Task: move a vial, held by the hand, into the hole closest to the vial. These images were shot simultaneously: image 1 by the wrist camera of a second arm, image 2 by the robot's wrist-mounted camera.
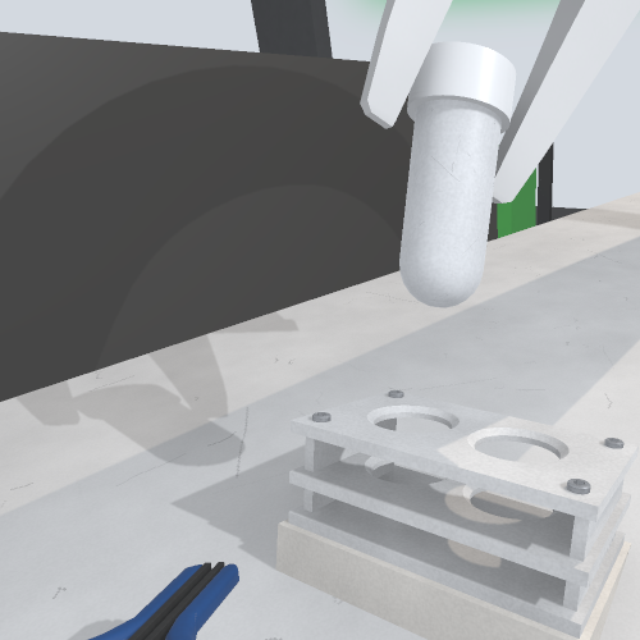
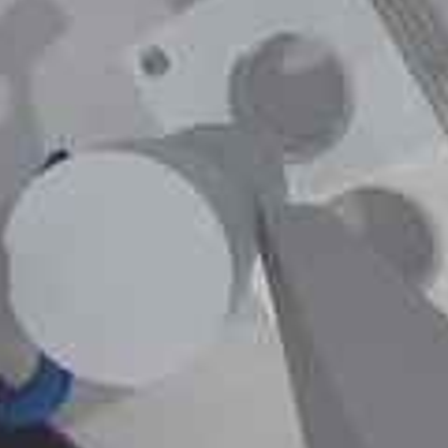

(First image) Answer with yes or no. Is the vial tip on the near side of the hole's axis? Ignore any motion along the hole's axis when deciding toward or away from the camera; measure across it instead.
yes

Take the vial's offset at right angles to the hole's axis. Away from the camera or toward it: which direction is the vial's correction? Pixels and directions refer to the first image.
Away from the camera.
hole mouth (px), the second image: (282, 96)

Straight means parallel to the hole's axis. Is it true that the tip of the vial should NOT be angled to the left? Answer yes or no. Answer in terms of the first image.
yes
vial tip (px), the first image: (436, 306)

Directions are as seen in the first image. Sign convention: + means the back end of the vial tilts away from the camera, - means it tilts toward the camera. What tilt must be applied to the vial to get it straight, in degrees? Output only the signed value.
-7
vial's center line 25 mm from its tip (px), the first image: (448, 206)
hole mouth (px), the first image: (413, 418)
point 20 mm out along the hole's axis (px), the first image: (418, 347)
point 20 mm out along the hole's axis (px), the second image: (250, 116)
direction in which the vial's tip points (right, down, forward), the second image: [0.35, -0.19, 0.92]
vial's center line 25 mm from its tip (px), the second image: (189, 213)
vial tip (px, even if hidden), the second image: (229, 183)
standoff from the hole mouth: 31.9 mm
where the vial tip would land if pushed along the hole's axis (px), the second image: (282, 142)
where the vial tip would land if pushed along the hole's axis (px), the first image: (428, 427)
